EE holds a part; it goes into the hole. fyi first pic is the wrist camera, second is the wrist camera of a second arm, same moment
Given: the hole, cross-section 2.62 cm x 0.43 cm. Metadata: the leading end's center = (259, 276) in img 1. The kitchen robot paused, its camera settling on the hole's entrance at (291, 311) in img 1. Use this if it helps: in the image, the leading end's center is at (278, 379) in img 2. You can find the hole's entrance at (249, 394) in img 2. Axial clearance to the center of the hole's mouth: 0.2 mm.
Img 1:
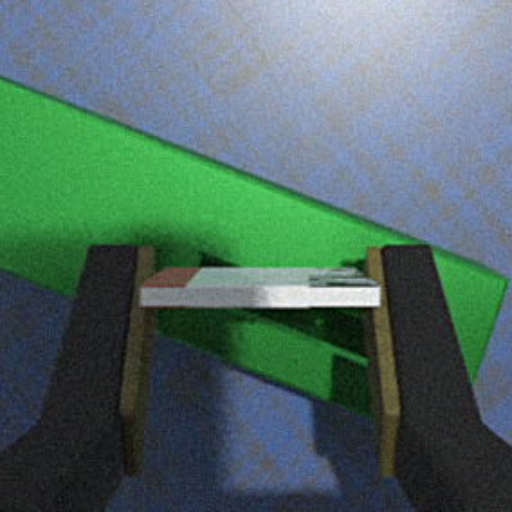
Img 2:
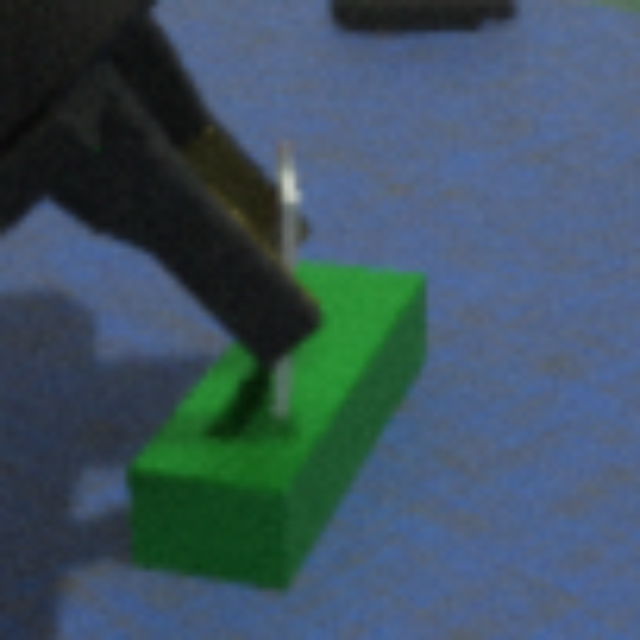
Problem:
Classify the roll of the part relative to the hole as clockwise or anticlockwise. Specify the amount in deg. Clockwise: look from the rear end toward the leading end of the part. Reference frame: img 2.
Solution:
Anticlockwise, 21°
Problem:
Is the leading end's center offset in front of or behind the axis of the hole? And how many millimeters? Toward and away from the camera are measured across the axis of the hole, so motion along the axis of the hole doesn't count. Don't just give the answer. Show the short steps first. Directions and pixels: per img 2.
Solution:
Leading end at (278, 379), hole at (249, 394)
Gap along the axis ≈ 0.2 mm
Pushed straight in, it lands at (278, 380)
Its miss has a component of 12.7 px away from the viewer
Scale that way ≈ 3.09 px/mm
Offset = 12.7 / 3.09 = 4.1 mm
Final answer: Behind, 4.1 mm
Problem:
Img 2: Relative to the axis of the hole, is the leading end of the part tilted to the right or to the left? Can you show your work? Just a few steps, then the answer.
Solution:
Leading end at (278, 379)
30 mm back along its center line: (286, 183)
If it were straight, that would be at (271, 183)
The difference has a component of 15.3 px to the right
At about 7.24 px/mm, that's 15.3 / 7.24 = 2.1 mm
Its rear end leans asin(2.1 / 30) = 4° that way, so its leading end points to the left
Final answer: Left
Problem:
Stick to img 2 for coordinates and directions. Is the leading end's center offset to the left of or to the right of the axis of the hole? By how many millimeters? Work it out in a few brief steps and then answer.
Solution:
Leading end at (278, 379), hole at (249, 394)
Gap along the axis ≈ 0.2 mm
Pushed straight in, it lands at (278, 380)
Its miss has a component of 29.5 px to the right
Scale that way ≈ 6.91 px/mm
Offset = 29.5 / 6.91 = 4.3 mm
Final answer: Right, 4.3 mm
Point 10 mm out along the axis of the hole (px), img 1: (293, 325)
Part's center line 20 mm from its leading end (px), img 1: (259, 287)
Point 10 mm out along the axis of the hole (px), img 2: (246, 330)
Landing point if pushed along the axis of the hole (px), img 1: (259, 276)
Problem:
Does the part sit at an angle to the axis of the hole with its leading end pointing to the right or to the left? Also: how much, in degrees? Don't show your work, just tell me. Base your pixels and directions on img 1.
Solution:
0°
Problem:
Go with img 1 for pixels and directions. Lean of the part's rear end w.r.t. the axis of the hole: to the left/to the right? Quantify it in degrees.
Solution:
0°
